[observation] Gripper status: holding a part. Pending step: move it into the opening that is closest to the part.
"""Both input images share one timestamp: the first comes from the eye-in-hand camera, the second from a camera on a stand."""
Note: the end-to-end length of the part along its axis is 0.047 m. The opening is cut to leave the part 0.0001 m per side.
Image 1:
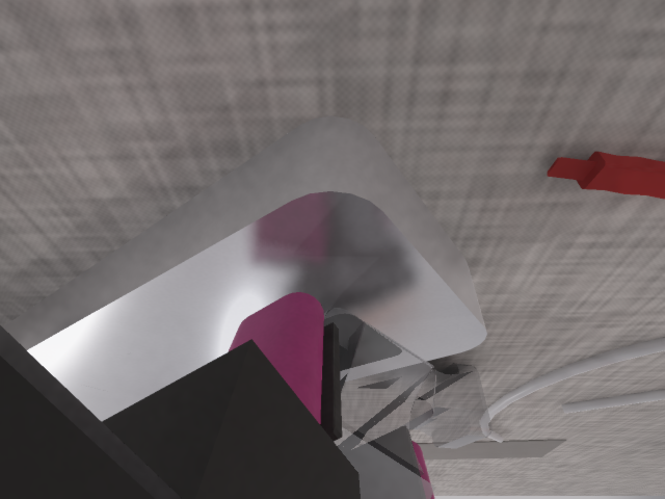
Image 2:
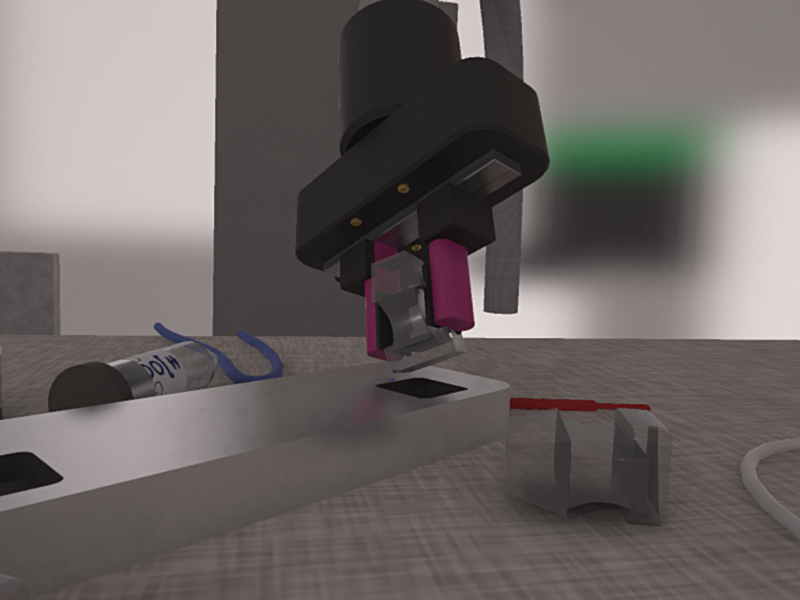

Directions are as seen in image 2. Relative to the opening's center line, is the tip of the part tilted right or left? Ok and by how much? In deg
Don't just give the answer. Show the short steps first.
Tip at [431, 362]
30 mm back along its center line: [409, 297]
If it were straight, that would be at [434, 292]
The difference has a component of 24.9 px left
At about 2.33 px/mm, that's 24.9 / 2.33 = 10.7 mm
Its rear end leans asin(10.7 / 30) = 21° that way, so its tip points right
Answer: Right, 21°
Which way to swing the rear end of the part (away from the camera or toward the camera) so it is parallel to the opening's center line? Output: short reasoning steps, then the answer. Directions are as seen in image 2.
If it were straight, the part would be seen about 79° from end-on
It's seen about 95° from end-on
Its rear end leans 95 - 79 = 16° away from the camera, so its tip points toward the camera
Answer: Toward
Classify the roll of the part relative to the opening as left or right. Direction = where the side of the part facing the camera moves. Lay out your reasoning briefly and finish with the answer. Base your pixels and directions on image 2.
Across its tip, its midline runs from [401, 372] to [461, 351]
Matched to the opening, that would run from [409, 371] to [454, 352]
So it's rolled about 28° right
Answer: Right
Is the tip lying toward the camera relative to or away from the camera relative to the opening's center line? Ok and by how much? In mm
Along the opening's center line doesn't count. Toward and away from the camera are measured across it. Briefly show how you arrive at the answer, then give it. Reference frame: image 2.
Image 2: tip at [431, 362], opening at [421, 387]
Image 1: tip at [356, 367], opening at [334, 348]
Let g be the gap along the axis, d the offset away from image 2's camera, and s the offset to the right in image 2
s ≈ 3.5 mm
In image 2 it looks 10.6 mm out along the axis: 0.97 g + 0.22 d = 10.6
In image 1 it looks 4.6 mm out along the axis: 0.91 g - 0.4 d + 0.09 s = 4.6
Solving: g = 8.8 mm, d = 9.3 mm
Answer: Away, 9.3 mm
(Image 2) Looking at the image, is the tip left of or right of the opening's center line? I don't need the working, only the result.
Right
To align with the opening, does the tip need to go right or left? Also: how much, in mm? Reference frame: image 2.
Left, 3.5 mm
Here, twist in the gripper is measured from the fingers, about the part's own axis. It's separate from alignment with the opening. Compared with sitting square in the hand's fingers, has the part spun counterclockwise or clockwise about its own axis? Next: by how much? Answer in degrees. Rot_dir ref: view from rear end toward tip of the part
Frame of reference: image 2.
Counterclockwise, 28°
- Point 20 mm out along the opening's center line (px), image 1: [334, 425]
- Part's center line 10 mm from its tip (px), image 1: [345, 401]
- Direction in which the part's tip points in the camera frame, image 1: [0.29, -0.49, 0.82]
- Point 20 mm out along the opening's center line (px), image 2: [423, 339]
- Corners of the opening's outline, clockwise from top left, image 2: [371, 385], [419, 376], [471, 388], [424, 399]
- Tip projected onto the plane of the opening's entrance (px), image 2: [430, 382]
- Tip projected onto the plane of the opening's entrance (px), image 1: [355, 334]
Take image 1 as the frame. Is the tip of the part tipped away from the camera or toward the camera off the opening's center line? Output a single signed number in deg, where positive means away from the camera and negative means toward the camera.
21
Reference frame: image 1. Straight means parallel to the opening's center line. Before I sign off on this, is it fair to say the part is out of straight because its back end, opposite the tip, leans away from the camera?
No
